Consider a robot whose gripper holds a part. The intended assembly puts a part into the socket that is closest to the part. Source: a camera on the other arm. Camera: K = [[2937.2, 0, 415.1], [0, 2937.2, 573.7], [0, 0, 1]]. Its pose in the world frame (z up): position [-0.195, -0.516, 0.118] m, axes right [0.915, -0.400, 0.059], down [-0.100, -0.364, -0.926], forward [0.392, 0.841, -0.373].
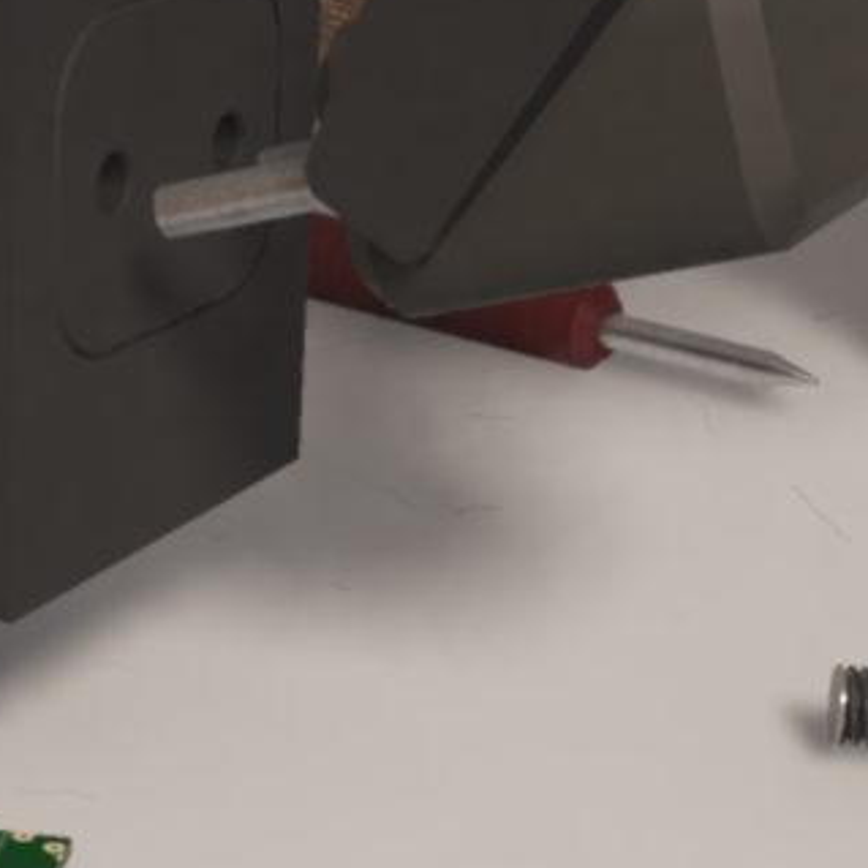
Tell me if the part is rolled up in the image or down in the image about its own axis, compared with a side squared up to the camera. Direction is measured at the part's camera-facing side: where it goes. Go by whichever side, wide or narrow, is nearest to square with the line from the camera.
down

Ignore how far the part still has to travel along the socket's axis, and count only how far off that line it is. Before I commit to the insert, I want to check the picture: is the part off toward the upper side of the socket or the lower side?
It's off toward the lower side in the picture.

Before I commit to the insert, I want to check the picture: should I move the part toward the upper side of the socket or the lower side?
Move it toward the upper side in the picture.

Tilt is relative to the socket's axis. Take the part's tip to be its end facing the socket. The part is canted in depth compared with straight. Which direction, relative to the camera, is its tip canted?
Away from the camera

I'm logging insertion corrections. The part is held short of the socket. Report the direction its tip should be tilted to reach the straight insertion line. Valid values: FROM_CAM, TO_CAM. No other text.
TO_CAM

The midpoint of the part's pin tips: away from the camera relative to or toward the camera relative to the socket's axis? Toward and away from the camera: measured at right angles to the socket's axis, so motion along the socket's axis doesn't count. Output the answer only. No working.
toward

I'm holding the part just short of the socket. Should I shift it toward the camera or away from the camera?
I should shift it away from the camera.

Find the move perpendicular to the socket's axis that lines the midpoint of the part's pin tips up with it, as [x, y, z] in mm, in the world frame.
[2.8, 2.3, 1.0]

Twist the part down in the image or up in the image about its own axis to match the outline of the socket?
down

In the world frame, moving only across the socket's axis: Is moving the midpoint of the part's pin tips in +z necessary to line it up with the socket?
yes

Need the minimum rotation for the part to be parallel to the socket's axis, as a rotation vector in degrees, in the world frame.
[15, 12, -4]

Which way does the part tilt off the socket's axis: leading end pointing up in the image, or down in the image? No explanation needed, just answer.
down

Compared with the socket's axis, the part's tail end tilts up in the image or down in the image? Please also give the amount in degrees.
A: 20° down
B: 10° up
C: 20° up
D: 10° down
C

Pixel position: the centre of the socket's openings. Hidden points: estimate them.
(173, 162)

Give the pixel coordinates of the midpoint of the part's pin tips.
(214, 193)

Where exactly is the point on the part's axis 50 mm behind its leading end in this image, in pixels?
(771, 78)

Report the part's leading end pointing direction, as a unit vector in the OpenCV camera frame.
[-0.89, 0.12, 0.44]

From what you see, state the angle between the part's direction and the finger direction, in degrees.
44°

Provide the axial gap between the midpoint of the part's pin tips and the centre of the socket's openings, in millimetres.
6.3 mm

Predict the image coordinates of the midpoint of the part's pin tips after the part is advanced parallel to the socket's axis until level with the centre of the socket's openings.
(151, 181)

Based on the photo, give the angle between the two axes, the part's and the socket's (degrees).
20°
